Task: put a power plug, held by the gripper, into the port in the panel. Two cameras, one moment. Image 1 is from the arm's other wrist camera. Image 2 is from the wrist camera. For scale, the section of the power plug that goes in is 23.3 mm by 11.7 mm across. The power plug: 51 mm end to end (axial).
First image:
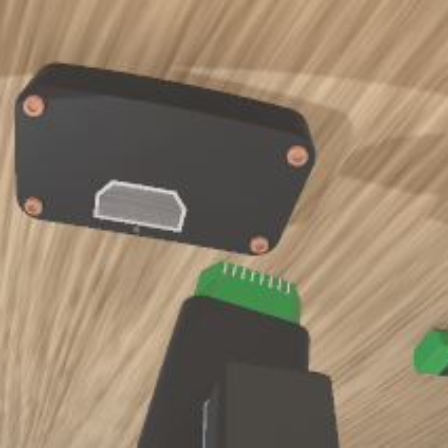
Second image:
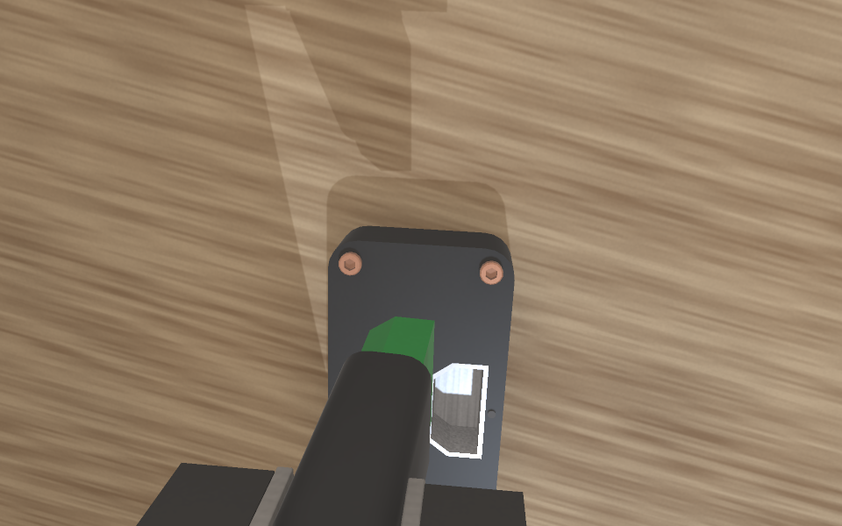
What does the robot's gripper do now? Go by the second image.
Tilt the power plug's back end 3 degrees right and 11 degrees to the near side, pivoting on its tip. Move the power plug 1.26 cm right and 2.66 cm to the far side. Then guide it straight in.
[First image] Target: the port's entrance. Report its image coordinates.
[140, 205]
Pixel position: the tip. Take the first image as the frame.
[250, 289]
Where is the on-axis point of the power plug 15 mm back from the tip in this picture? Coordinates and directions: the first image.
[241, 339]
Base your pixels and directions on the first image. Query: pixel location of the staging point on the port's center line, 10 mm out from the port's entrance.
[135, 229]
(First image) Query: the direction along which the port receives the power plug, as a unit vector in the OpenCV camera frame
[-0.05, -0.76, 0.65]
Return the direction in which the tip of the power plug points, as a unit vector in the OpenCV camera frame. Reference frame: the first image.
[0.11, -0.67, 0.73]
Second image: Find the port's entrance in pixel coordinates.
[456, 411]
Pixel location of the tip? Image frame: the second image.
[401, 369]
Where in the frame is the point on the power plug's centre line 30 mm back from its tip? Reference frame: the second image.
[363, 494]
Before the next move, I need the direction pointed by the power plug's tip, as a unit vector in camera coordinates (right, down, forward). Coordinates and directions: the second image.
[0.16, -0.46, 0.87]
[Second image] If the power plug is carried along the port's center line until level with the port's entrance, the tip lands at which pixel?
[417, 304]
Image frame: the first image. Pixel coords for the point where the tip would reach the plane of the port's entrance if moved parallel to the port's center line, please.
[245, 194]
